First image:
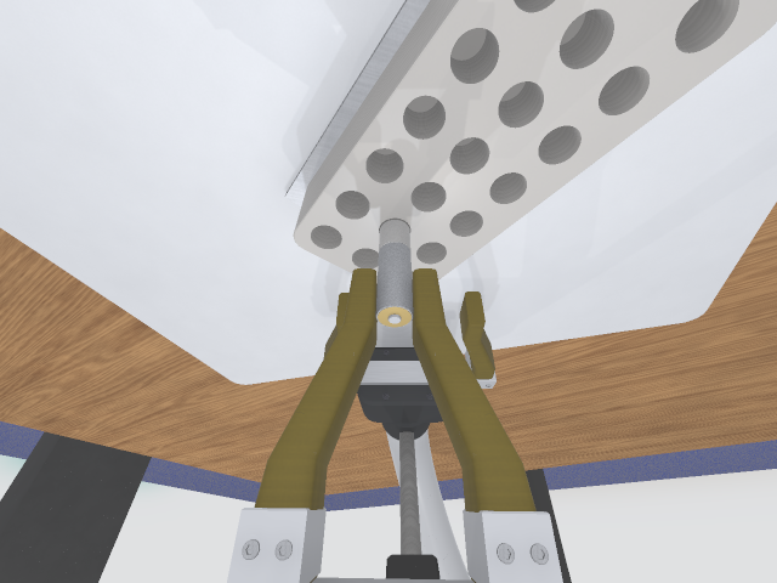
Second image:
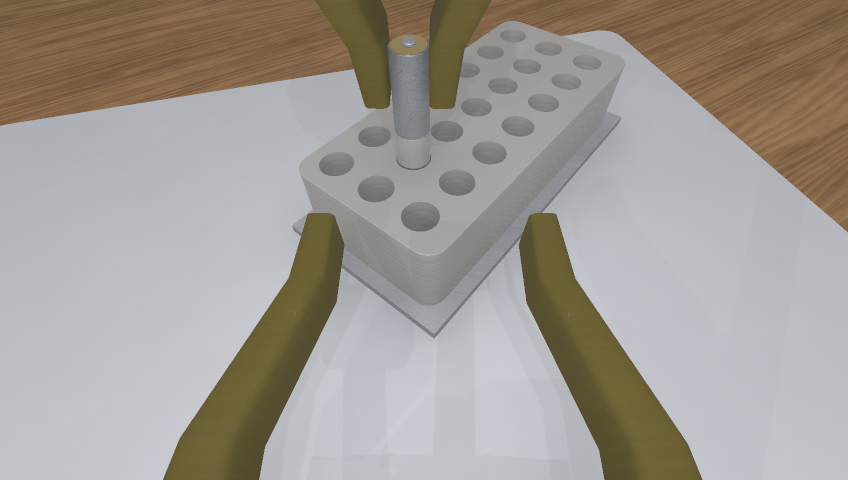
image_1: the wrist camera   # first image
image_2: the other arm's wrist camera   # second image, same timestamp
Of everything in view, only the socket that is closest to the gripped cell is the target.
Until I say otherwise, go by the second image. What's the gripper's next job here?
It's lined up and straight, so push it straight in.
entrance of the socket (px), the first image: (394, 231)
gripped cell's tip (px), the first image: (394, 231)
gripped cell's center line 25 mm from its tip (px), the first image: (394, 269)
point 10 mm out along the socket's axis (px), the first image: (394, 245)
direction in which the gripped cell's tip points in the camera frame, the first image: [0.01, -0.77, 0.64]
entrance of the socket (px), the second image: (413, 158)
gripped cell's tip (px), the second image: (413, 157)
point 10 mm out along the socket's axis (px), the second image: (412, 139)
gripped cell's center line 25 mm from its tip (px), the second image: (411, 108)
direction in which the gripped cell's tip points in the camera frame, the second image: [0.01, 0.60, 0.80]
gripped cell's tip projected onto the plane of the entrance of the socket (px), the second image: (413, 158)
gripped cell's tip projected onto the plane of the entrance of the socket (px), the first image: (394, 231)
